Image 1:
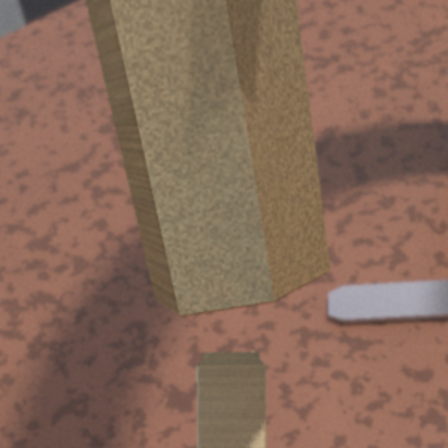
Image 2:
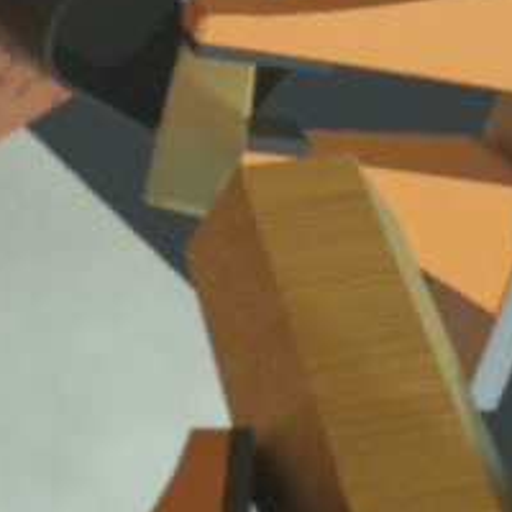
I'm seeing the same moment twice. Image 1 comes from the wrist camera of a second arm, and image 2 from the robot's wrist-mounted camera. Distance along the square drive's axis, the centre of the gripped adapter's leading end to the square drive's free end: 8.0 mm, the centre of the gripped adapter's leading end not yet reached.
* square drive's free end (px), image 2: (192, 181)
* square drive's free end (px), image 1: (230, 352)
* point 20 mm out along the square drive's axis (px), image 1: (229, 205)
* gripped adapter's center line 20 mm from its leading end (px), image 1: (209, 117)

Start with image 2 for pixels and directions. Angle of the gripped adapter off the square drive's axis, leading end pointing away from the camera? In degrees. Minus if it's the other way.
-15
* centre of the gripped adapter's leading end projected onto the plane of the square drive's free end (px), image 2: (292, 200)
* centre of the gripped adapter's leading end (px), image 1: (240, 286)

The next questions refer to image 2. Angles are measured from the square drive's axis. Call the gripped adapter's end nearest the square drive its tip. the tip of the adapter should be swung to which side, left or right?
right

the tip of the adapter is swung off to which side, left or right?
left
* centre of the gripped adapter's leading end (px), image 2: (291, 232)
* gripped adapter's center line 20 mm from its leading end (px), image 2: (339, 369)
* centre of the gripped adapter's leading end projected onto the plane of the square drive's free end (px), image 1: (240, 350)
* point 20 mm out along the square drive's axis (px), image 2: (177, 265)

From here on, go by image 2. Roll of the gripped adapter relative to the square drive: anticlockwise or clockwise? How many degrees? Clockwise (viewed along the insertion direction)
15° anticlockwise

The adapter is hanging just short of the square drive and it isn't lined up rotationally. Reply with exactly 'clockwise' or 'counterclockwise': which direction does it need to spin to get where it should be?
clockwise

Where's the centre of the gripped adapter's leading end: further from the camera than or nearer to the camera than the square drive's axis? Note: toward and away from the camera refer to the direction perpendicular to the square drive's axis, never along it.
further

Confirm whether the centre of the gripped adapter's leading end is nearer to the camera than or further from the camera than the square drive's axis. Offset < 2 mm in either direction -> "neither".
neither

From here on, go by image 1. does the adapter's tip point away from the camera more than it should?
yes

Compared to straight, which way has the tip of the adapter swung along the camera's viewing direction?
Away from the camera
